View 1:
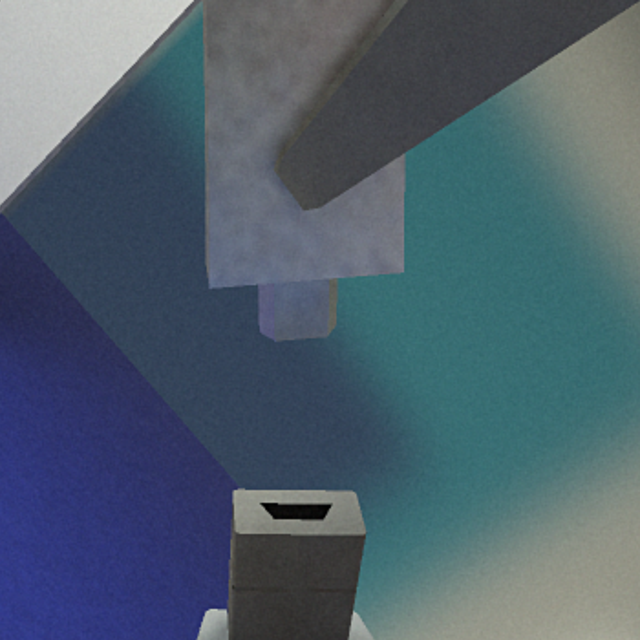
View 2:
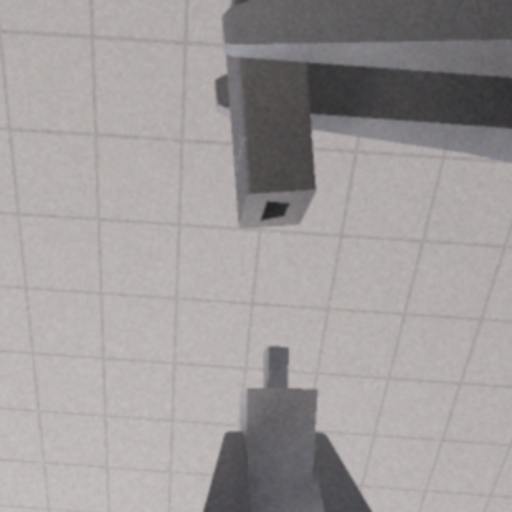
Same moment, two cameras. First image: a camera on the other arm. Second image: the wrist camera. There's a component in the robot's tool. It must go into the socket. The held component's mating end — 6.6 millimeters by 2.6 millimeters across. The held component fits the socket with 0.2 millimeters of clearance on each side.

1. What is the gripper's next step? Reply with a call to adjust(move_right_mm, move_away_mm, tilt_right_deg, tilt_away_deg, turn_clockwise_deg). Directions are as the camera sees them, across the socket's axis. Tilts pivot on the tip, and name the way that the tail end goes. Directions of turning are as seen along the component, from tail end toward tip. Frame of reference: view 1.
adjust(1.4, -0.8, 5, -4, 2)
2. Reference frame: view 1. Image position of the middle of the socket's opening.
(297, 511)
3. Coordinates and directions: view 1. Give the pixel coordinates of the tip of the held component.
(299, 334)
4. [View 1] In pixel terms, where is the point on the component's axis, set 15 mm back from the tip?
(300, 129)
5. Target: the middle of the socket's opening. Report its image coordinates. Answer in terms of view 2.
(275, 210)
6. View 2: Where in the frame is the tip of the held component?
(276, 348)
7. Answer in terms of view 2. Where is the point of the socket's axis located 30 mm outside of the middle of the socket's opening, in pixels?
(293, 452)
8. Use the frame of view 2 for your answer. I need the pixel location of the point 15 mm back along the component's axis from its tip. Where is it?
(274, 467)
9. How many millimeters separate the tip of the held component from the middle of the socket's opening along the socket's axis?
16.8 mm
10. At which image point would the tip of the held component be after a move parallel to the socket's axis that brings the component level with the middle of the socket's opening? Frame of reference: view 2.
(266, 214)
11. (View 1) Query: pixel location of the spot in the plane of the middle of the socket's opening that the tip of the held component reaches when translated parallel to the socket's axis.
(284, 506)
